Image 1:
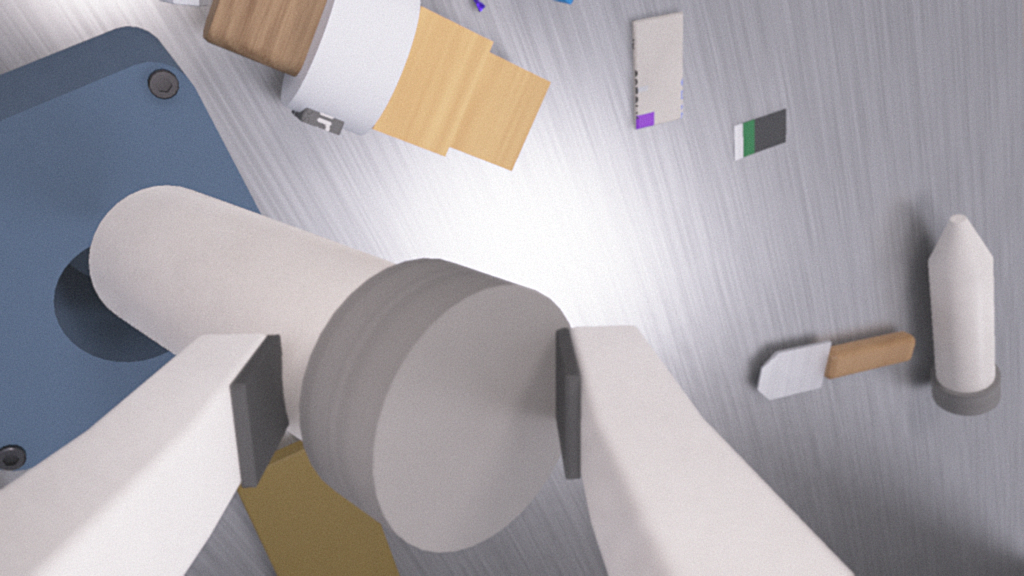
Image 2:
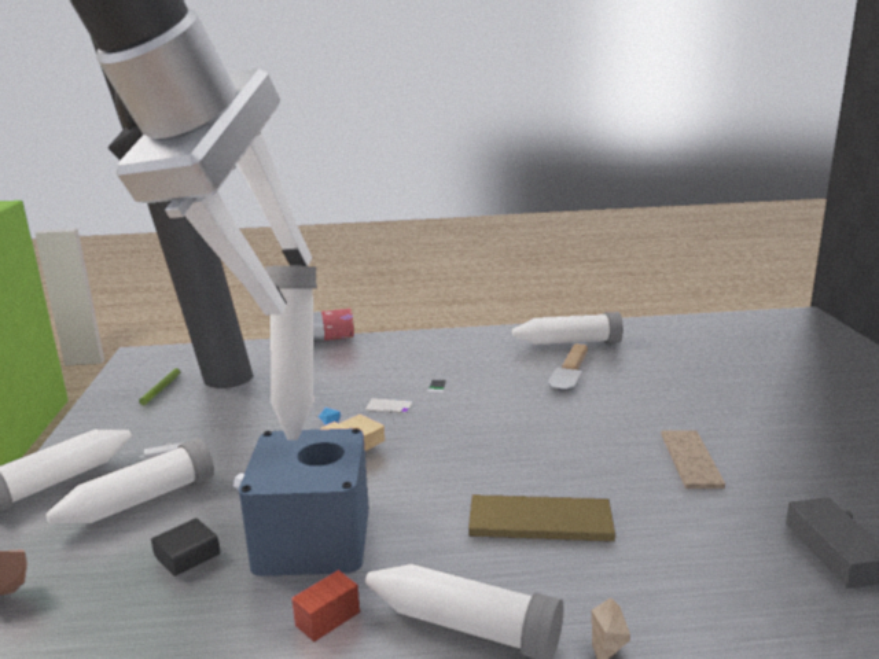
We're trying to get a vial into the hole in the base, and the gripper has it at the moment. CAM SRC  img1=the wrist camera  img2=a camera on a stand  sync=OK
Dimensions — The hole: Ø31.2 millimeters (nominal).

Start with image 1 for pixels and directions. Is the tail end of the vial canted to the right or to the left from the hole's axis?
Right
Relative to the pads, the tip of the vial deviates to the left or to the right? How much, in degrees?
43° left
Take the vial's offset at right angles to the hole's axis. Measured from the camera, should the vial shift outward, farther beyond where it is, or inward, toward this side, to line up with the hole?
Outward
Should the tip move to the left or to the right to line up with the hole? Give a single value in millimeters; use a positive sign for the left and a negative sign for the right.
-0.5
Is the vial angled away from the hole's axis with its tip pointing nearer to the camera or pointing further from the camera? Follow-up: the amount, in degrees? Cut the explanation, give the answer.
4° further
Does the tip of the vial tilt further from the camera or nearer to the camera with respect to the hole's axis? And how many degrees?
4° further
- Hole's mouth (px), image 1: (131, 300)
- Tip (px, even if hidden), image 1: (115, 232)
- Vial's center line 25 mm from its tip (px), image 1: (166, 257)
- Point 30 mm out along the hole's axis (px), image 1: (143, 359)
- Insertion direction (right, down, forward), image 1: [-0.45, -0.38, 0.81]
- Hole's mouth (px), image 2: (320, 453)
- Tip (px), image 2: (292, 439)
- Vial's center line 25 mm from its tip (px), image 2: (292, 402)
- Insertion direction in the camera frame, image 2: [0.03, 0.93, 0.36]
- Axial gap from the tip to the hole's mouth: 8.3 mm
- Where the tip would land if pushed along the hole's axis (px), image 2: (294, 450)
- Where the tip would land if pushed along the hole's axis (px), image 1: (113, 219)
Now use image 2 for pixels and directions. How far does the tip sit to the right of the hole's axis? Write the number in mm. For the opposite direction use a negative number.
-17.2
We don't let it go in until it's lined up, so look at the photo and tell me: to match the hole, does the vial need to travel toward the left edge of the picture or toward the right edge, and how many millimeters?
Toward the right edge, 17.2 mm
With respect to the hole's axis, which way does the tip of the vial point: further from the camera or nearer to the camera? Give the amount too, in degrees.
18° nearer
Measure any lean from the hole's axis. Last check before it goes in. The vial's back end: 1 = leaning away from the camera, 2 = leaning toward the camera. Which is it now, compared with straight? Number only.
1
